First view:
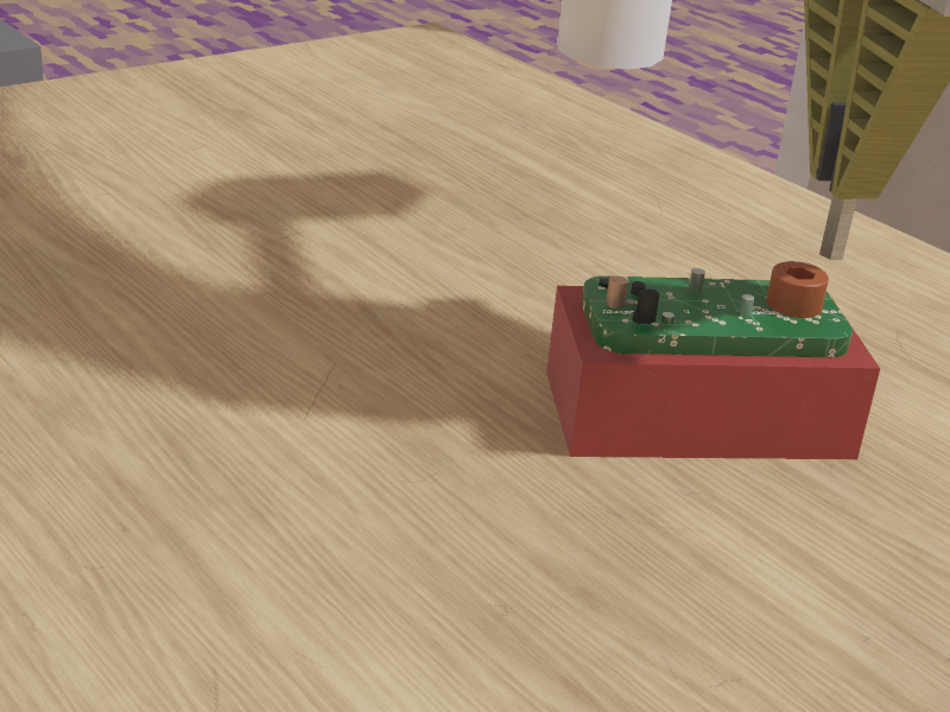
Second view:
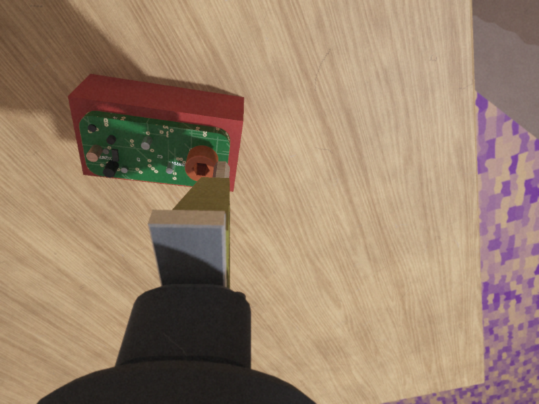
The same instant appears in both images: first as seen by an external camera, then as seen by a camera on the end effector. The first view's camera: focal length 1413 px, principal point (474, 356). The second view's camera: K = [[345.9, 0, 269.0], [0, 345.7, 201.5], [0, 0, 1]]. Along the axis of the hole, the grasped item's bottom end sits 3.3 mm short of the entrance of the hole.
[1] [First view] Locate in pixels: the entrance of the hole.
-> (800, 272)

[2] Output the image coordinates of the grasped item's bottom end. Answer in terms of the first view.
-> (831, 255)

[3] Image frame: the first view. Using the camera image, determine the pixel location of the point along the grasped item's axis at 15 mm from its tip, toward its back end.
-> (841, 210)

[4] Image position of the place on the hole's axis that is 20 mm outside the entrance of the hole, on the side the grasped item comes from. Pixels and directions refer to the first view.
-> (813, 211)

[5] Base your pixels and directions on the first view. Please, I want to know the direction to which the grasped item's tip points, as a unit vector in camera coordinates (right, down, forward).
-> [-0.09, 0.86, 0.50]

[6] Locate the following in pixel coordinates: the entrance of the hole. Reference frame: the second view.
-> (200, 169)

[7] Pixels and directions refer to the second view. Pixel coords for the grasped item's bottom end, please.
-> (221, 166)

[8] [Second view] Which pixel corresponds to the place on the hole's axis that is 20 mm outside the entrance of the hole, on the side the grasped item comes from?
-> (196, 192)

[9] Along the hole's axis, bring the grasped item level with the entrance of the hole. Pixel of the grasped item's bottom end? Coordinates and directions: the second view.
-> (222, 162)

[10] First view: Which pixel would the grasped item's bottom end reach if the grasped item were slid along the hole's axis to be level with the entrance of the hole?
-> (829, 265)

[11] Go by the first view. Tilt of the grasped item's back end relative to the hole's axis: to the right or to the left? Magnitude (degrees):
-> Right, 0.5°

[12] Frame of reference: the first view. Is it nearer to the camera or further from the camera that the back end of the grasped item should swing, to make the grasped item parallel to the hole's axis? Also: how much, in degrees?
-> Further, 0.3°

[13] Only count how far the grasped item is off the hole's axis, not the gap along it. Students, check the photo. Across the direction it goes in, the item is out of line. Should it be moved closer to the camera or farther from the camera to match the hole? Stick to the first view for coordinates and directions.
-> Closer

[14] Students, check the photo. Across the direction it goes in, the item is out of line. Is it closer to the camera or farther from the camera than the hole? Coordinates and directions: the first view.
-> Farther

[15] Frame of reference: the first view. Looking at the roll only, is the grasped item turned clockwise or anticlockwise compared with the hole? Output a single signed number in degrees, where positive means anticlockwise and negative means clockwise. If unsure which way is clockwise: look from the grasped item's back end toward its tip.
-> +6.4

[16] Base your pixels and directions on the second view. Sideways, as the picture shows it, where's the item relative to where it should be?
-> Too far right

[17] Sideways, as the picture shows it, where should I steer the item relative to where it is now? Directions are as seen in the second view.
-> Further left

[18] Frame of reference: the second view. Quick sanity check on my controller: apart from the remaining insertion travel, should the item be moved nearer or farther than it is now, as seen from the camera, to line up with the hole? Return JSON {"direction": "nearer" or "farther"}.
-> {"direction": "farther"}

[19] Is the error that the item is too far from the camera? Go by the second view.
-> No
